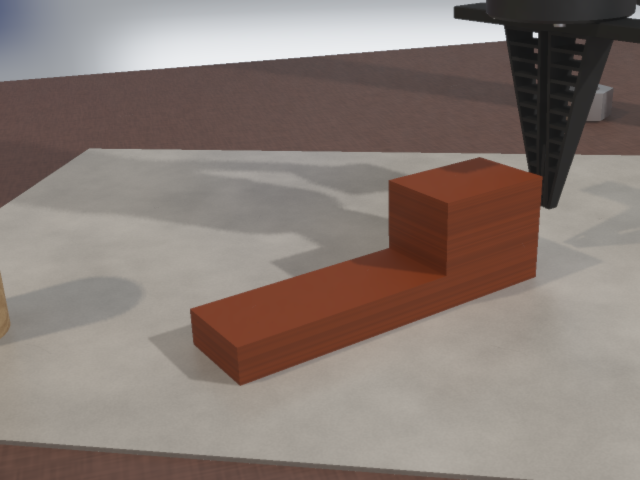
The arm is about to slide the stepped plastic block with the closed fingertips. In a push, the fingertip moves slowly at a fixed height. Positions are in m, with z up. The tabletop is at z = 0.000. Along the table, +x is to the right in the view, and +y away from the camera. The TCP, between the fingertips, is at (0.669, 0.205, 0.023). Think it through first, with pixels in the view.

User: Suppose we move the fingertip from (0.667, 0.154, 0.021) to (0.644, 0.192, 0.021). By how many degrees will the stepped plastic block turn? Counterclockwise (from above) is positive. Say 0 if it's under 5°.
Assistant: Center of mass: (413, 258)
Path: (572, 251) to (498, 220)
Looking along the push, its line passes 0.051 m right of the center of mass.
Pushing on the right turns it counterclockwise.
Answer: 21
